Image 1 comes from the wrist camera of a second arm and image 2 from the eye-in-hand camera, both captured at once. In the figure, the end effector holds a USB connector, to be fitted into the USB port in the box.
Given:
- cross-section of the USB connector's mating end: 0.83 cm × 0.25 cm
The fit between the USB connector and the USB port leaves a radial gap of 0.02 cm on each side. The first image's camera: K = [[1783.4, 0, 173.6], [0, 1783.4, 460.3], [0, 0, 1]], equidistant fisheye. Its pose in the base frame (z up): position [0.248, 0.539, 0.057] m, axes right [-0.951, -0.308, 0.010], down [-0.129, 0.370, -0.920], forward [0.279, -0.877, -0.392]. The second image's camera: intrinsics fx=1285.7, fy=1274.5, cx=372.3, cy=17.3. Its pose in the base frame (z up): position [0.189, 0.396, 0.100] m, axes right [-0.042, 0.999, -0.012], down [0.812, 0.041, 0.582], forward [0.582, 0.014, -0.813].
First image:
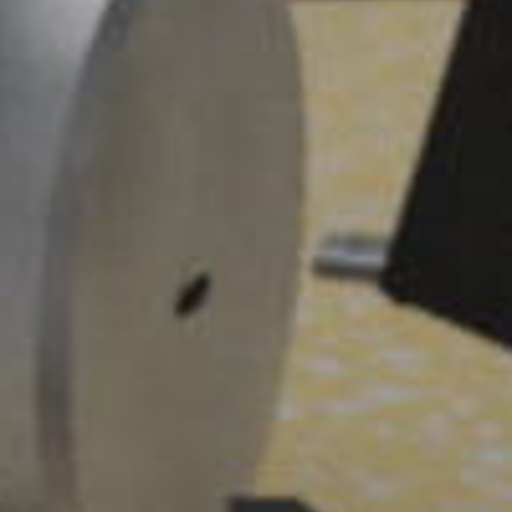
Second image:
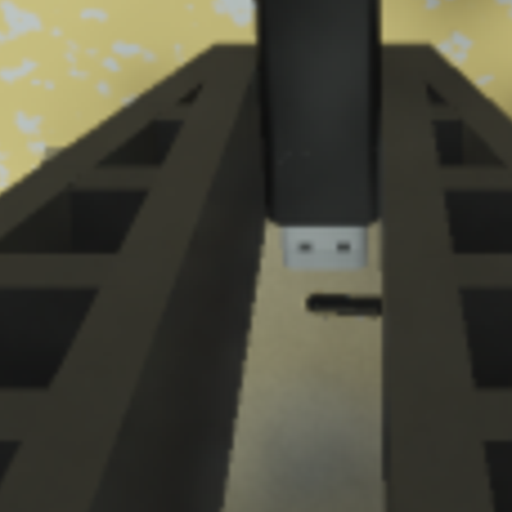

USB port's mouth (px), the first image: x=193, y=293
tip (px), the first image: x=319, y=254
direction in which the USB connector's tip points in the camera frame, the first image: [-0.96, -0.12, 0.24]
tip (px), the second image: x=325, y=261
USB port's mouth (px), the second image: x=346, y=305
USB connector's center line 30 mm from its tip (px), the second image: x=317, y=8
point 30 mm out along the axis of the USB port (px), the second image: x=369, y=81
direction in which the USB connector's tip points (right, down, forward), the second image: [0.00, 0.82, 0.58]
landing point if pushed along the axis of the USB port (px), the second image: x=319, y=334
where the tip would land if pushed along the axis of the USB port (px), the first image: x=204, y=241

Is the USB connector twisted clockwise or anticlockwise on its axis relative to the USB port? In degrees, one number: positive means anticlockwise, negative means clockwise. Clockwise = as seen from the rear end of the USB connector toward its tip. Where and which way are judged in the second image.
1

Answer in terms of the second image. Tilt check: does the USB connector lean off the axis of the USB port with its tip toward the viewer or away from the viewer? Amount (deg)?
0°

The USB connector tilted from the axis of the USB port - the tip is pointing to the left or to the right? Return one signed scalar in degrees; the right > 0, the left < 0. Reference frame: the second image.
5

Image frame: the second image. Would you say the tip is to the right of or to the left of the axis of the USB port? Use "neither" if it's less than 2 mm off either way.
left

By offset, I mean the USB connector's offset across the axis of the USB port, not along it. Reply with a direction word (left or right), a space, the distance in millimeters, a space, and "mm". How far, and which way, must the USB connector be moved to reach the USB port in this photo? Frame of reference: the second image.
right 2.5 mm

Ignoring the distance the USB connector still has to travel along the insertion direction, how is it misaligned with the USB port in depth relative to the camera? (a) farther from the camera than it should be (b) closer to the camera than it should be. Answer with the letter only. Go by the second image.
b

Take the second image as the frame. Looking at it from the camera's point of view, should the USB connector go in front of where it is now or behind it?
behind
